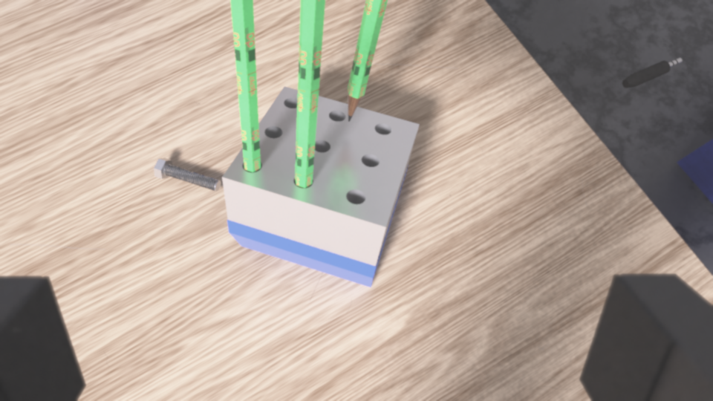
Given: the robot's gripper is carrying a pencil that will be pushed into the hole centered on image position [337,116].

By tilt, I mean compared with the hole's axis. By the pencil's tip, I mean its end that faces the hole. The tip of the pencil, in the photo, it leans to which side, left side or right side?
left

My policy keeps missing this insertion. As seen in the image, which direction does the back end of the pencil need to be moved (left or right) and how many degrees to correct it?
Left, 4 degrees

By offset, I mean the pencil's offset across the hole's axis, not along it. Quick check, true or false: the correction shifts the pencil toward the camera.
False

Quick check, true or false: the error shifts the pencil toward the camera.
True

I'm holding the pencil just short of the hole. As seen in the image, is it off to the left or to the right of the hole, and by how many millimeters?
To the right, 7.1 mm

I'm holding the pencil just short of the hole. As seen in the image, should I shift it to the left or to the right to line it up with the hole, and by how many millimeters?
To the left, 7.1 mm

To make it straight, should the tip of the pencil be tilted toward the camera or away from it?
The tip should be tilted 4° toward the camera.

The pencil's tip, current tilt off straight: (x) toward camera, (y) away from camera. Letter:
y

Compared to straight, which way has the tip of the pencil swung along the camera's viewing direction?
Away from the camera
